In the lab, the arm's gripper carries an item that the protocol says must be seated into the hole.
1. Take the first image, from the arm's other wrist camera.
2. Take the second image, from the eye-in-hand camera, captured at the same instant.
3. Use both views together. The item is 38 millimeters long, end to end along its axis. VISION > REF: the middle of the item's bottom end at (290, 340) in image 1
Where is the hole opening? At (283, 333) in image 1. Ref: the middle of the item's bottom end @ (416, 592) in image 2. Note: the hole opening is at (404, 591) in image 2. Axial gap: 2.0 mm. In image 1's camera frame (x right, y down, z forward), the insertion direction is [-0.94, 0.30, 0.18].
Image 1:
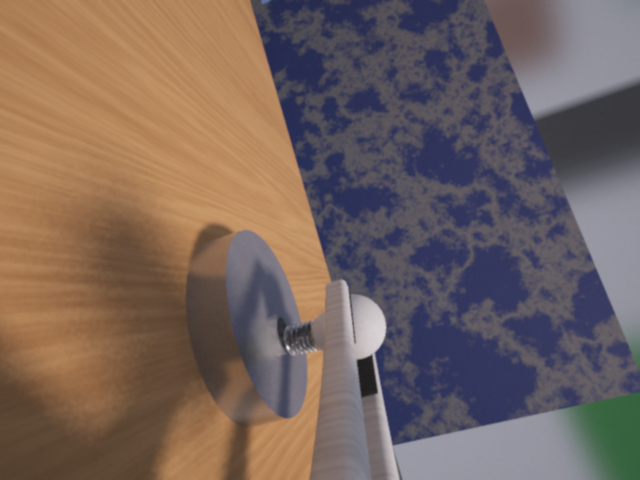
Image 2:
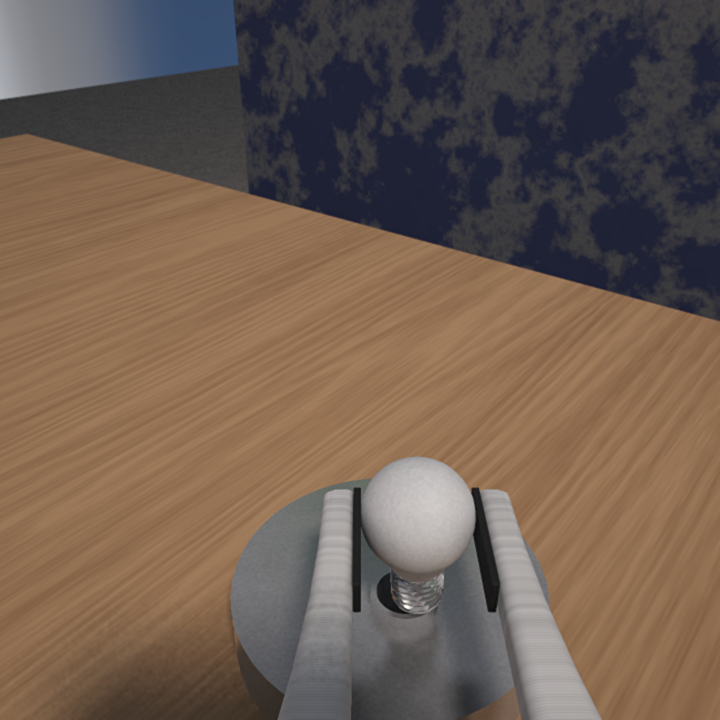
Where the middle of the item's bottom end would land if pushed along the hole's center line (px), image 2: (416, 598)
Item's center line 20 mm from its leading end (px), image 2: (417, 534)
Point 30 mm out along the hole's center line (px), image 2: (408, 490)
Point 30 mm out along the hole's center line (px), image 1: (356, 312)
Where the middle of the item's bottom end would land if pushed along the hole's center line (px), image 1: (285, 342)

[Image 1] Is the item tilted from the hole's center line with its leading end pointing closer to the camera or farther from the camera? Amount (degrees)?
7 deg farther

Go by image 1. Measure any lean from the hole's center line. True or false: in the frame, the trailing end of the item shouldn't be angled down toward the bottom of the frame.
True

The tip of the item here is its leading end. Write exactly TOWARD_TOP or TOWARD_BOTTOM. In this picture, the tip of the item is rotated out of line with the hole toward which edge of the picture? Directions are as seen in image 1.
TOWARD_TOP
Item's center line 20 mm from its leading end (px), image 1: (338, 329)
